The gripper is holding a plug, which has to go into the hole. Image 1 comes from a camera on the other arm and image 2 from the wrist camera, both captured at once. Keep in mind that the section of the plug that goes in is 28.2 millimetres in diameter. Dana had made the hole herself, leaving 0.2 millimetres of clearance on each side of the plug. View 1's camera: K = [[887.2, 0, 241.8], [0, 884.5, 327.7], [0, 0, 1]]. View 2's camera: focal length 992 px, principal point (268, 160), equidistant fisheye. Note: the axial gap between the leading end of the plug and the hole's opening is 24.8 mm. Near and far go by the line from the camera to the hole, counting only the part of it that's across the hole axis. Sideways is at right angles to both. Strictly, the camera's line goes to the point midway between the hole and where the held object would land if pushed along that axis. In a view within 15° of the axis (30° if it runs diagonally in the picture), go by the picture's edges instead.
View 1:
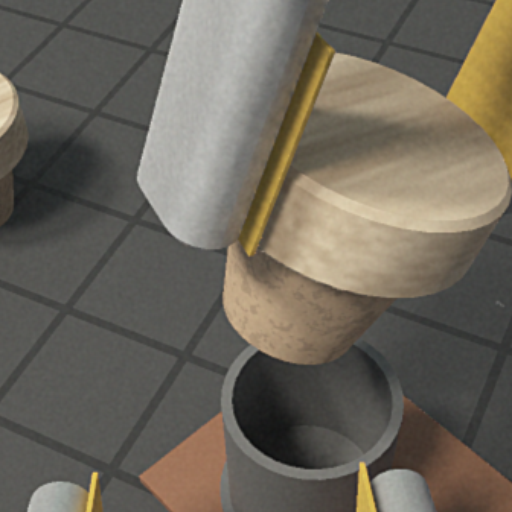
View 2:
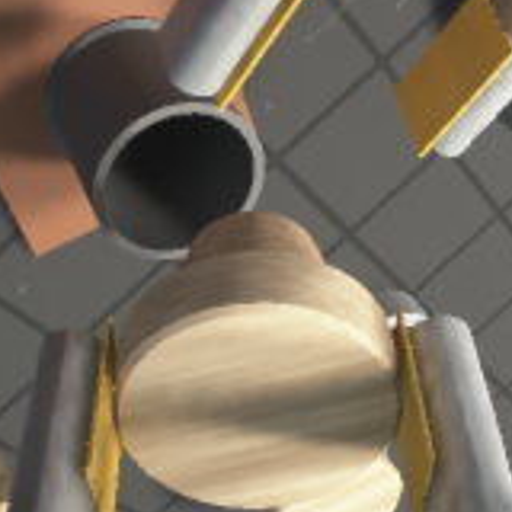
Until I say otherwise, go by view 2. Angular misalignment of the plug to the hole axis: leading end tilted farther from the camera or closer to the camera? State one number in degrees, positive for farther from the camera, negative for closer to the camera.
9

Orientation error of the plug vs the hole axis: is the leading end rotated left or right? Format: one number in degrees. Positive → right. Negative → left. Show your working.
Leading end at (252, 266)
30 mm back along its center line: (257, 397)
If it were straight, that would be at (332, 386)
The difference has a component of 68.7 px left
At about 7.24 px/mm, that's 68.7 / 7.24 = 9.5 mm
Its back end leans asin(9.5 / 30) = 18° that way, so its leading end points right
Answer: 18

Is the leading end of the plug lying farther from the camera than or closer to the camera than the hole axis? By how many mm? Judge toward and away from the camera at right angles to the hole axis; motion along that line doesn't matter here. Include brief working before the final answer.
View 2: leading end at (252, 266), hole at (180, 184)
View 1: leading end at (289, 313), hole at (311, 398)
Let g be the gap along the axis, d the offset away from view 2's camera, and s the offset to the right in view 2
s ≈ 2.7 mm
In view 2 it looks 17.3 mm out along the axis: 0.59 g + 0.81 d - 0.01 s = 17.3
In view 1 it looks -4.2 mm across the axis (right is positive): -0.83 d - 0.55 s = -4.2
Solving: g = 24.9 mm, d = 3.3 mm
Answer: farther, 3.3 mm

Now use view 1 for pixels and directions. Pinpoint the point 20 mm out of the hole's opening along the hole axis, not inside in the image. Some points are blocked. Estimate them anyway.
(315, 330)

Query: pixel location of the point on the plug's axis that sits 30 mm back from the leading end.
(362, 155)

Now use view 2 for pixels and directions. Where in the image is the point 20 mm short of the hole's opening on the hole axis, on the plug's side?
(219, 245)

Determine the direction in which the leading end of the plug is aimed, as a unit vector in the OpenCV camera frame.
[-0.03, -0.51, 0.86]

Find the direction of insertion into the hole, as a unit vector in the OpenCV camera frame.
[-0.38, -0.48, 0.79]

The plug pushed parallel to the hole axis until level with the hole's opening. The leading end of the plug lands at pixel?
(201, 188)

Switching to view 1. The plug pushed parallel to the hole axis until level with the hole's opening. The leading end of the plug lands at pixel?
(287, 398)

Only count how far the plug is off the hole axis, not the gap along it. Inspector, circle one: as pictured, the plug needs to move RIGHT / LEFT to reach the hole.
Right

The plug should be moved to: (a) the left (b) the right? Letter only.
b
